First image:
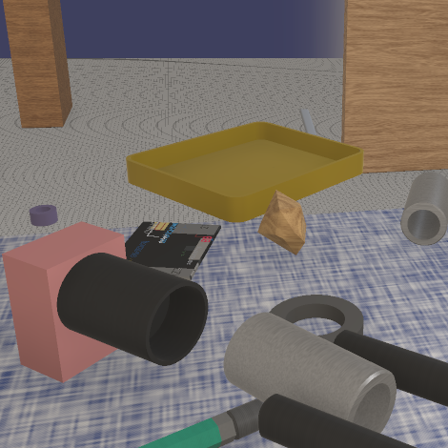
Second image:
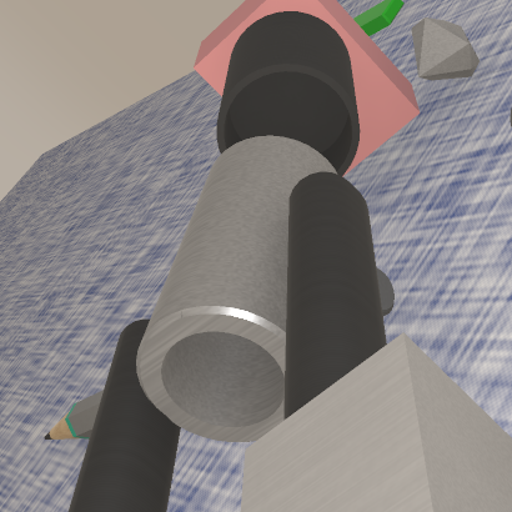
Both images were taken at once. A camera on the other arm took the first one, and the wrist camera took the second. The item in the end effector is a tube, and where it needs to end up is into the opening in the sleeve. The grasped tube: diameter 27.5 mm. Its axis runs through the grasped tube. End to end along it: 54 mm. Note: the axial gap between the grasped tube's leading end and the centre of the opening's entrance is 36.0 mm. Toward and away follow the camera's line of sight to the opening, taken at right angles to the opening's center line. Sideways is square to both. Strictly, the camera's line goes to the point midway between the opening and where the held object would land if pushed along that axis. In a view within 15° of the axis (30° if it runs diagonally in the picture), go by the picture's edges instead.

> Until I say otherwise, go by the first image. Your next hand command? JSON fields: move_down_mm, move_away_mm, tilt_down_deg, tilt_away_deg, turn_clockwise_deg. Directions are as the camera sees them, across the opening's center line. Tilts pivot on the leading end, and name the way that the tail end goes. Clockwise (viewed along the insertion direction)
{"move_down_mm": 0.6, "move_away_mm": 2.1, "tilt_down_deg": -6, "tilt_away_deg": 7, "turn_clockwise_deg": 0}
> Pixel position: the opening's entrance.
(178, 323)
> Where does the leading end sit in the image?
(254, 349)
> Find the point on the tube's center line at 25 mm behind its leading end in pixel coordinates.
(305, 376)
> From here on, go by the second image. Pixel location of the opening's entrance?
(288, 133)
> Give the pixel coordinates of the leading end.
(275, 198)
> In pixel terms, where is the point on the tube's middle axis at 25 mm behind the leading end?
(254, 272)
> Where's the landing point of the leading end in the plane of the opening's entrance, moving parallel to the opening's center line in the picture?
(278, 131)
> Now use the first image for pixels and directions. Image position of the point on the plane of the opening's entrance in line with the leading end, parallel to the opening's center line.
(176, 320)
